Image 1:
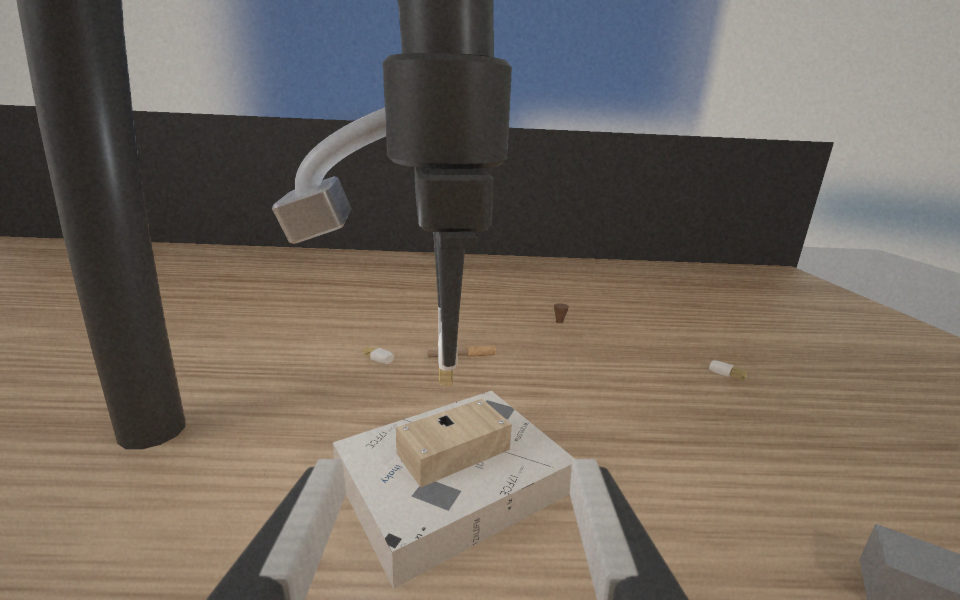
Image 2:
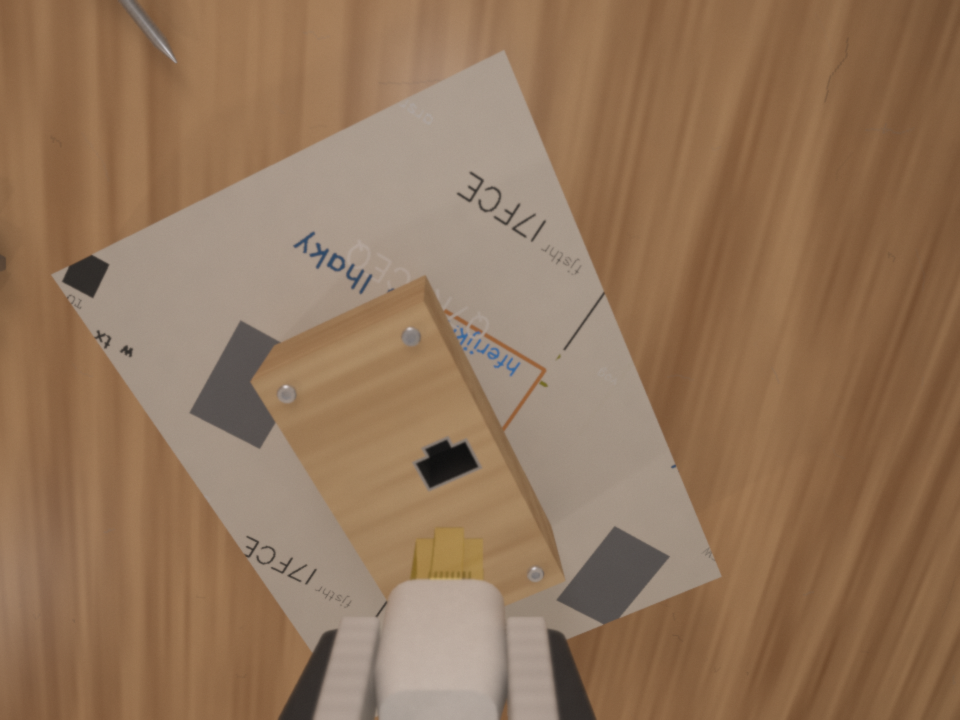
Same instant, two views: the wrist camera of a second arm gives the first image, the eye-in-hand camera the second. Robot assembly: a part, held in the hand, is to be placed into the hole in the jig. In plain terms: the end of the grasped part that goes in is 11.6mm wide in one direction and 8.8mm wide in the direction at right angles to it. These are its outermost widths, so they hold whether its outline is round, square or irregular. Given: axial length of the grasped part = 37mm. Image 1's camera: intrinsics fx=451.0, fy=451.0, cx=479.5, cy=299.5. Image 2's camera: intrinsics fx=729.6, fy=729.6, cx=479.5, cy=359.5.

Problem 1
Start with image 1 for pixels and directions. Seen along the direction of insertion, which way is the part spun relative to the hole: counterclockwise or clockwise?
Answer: It's spun clockwise.
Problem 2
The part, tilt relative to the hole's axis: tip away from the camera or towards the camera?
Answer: away
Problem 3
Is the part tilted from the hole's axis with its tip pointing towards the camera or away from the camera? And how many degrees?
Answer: 3 degrees away
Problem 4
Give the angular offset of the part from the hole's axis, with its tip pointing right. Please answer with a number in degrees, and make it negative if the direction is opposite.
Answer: 1
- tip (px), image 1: (447,382)
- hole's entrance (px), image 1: (446,420)
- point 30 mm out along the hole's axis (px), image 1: (447,385)
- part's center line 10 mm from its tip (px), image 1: (447,370)
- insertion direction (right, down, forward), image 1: [-0.04, 0.94, 0.35]
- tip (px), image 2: (449,554)
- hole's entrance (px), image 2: (447,465)
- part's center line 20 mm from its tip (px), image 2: (444,630)
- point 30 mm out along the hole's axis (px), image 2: (448,544)
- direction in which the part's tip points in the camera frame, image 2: [0.00, -0.32, 0.95]
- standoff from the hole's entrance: 33.0 mm
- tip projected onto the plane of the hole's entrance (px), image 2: (447,464)
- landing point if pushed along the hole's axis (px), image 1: (446,420)
